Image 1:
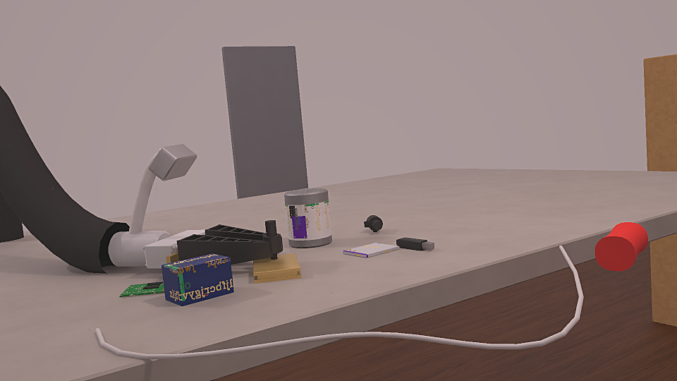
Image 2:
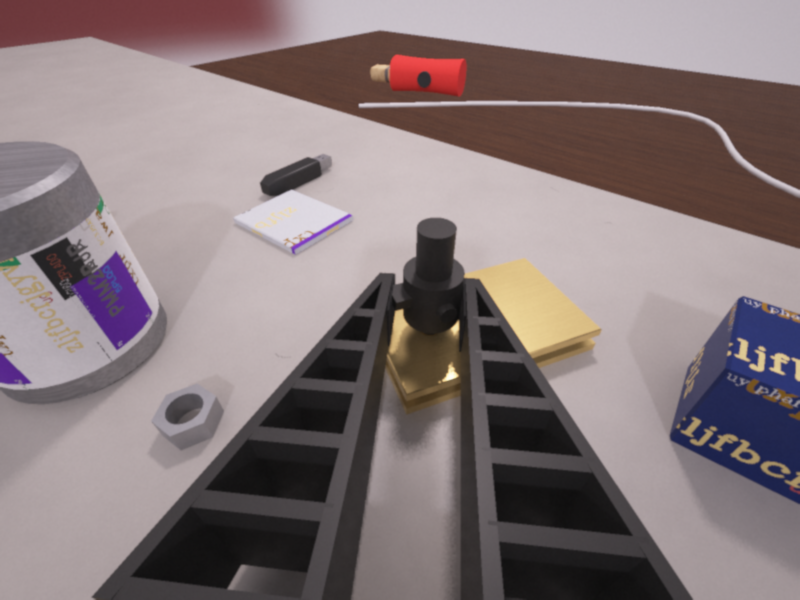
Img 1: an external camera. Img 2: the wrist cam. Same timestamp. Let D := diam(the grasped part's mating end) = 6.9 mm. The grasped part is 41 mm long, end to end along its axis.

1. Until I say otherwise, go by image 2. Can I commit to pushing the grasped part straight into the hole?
Yes. It's lined up and straight, so guide it straight in.
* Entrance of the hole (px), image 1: [274, 258]
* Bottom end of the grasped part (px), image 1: [274, 258]
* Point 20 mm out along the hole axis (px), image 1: [272, 240]
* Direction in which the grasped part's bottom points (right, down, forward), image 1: [0.09, 0.99, 0.12]
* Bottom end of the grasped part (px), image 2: [429, 328]
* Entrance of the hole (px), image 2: [429, 328]
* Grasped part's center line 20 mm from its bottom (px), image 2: [432, 284]
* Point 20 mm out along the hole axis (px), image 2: [431, 285]
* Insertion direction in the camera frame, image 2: [0.02, 0.75, 0.66]
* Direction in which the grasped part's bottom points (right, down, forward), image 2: [0.00, 0.75, 0.67]
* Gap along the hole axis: 0.2 mm
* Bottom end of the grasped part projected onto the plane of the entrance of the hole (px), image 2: [429, 328]
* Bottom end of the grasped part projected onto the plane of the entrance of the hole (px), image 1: [274, 258]
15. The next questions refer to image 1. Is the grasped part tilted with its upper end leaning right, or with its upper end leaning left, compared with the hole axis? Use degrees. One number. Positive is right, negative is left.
-0.3
